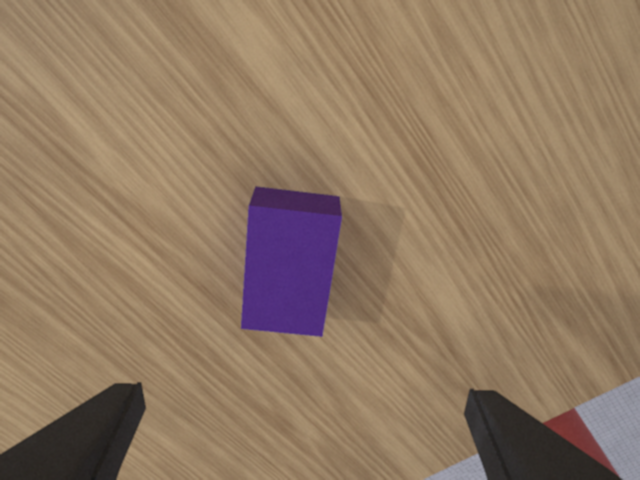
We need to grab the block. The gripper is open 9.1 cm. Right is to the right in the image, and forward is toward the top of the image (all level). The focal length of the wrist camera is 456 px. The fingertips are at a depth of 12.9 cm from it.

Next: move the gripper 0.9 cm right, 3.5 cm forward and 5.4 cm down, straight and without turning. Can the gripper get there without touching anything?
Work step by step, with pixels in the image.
Path of the gripper's tip: (306, 397) to (333, 209)
Height above the table: 11.1 cm to 5.6 cm
Nothing is in the way.
Answer: Yes
